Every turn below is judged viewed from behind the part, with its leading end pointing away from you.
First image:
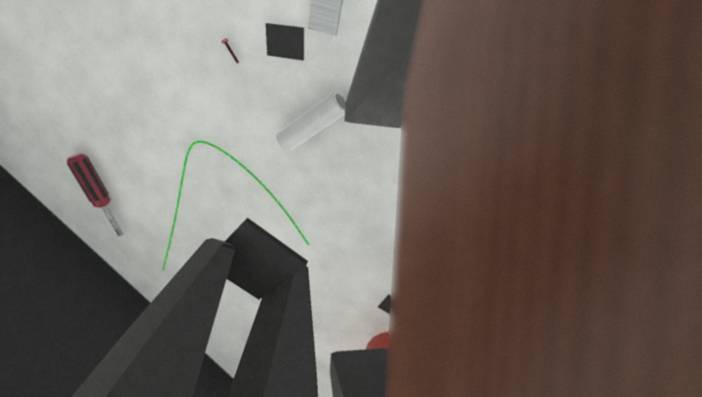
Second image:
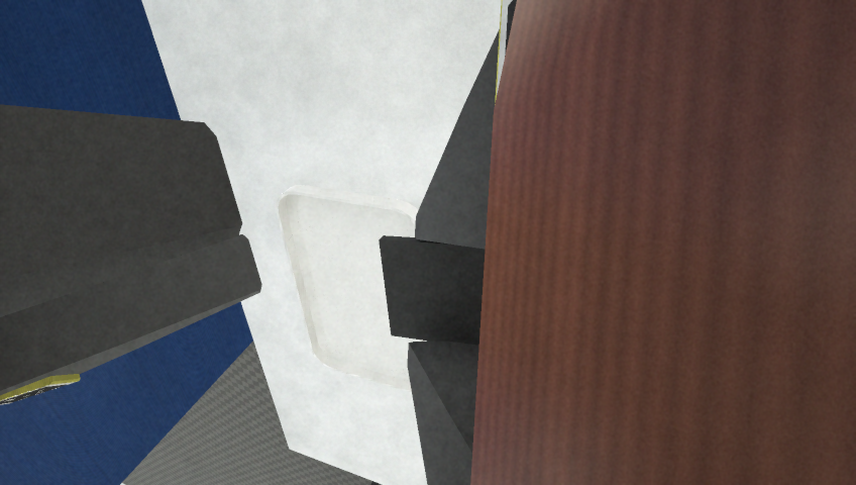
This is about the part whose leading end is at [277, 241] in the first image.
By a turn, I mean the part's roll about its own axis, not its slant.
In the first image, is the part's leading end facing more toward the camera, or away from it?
toward
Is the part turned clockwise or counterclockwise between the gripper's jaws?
counterclockwise
